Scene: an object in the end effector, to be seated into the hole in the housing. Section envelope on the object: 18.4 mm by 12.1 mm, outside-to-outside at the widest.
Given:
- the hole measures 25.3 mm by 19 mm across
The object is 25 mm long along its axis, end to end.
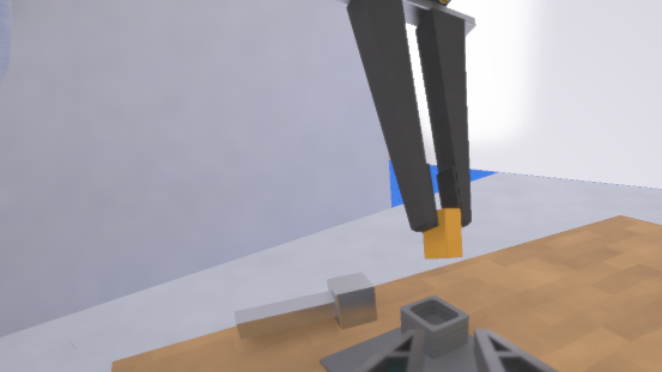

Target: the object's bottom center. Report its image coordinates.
(443, 258)
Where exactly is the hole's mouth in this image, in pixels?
(433, 311)
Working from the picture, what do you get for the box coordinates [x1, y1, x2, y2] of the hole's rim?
[406, 298, 461, 327]
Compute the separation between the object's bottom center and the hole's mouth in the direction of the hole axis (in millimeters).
28.1
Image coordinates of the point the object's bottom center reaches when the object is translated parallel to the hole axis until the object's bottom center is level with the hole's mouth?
(443, 303)
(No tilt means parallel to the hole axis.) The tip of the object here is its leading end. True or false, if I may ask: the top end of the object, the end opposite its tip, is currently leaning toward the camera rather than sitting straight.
False
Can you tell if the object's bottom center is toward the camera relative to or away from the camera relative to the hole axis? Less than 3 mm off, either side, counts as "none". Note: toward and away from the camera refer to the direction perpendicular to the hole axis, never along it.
Away
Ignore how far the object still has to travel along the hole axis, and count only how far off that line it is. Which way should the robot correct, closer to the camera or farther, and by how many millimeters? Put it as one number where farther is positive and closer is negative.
-9.6 mm
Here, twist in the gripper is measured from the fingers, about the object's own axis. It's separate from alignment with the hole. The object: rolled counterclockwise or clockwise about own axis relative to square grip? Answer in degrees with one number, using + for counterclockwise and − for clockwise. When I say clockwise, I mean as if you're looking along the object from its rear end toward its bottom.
9
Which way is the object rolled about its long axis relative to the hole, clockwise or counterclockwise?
Counterclockwise
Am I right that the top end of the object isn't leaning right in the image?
Yes
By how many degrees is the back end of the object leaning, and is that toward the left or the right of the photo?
3°, toward the left.
